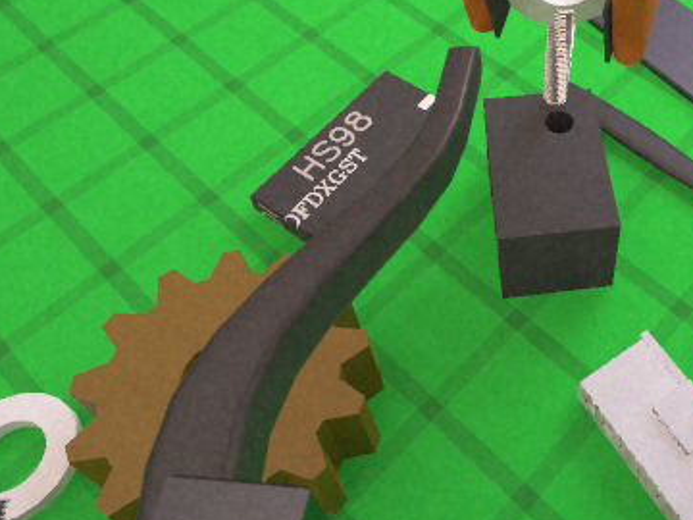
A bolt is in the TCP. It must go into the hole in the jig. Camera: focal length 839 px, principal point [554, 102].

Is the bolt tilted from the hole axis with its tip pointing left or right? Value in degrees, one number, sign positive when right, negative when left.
-3
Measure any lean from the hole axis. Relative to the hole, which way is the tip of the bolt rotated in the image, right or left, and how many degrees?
Left, 3 degrees
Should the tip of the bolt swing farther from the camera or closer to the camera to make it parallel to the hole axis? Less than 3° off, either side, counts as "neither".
neither
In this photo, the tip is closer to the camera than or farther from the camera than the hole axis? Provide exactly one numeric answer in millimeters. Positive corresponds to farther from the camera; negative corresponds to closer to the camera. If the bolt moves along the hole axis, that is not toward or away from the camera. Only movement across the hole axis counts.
+6.3
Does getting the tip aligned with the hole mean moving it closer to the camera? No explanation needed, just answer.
yes
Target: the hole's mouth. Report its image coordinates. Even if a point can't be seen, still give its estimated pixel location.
[559, 121]
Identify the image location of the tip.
[554, 96]
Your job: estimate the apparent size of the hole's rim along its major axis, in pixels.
28
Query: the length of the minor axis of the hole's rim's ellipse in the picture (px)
22
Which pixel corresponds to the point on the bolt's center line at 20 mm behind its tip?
[560, 40]
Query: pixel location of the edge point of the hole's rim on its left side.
[544, 121]
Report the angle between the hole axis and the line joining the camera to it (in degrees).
39
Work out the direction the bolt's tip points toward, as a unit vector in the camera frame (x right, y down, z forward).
[-0.06, 0.64, 0.77]
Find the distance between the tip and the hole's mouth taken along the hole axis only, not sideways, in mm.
1.9
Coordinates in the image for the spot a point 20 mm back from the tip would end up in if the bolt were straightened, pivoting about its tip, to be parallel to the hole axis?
[556, 39]
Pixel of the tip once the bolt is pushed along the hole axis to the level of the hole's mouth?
[554, 102]
